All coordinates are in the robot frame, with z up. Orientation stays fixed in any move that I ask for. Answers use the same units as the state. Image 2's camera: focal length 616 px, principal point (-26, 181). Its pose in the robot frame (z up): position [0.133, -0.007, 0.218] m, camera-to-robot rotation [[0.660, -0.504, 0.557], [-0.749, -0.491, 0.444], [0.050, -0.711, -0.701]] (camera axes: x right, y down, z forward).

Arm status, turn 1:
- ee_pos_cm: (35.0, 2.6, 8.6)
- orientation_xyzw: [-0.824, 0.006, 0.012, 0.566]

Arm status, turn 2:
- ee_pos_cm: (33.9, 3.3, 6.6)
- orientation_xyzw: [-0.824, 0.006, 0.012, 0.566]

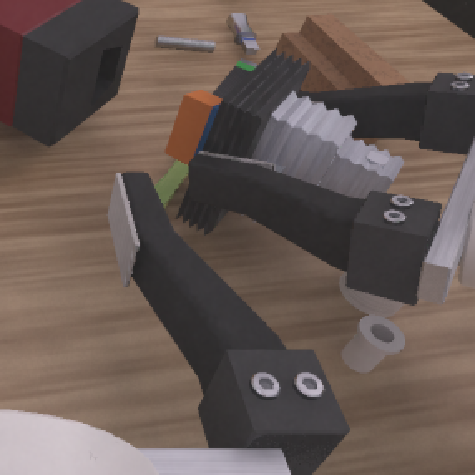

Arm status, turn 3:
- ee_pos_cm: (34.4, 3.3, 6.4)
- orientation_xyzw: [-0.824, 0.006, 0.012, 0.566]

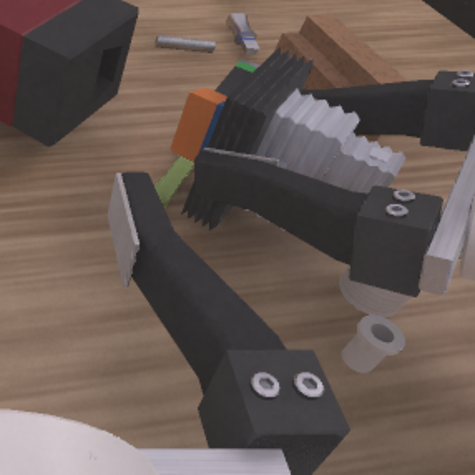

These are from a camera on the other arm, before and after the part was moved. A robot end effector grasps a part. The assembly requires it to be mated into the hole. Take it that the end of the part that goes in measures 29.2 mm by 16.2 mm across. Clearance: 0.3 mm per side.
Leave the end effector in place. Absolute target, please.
(34.4, 3.3, 6.4)

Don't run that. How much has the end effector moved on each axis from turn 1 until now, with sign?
(-0.6, 0.7, -2.2)

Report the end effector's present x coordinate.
34.4
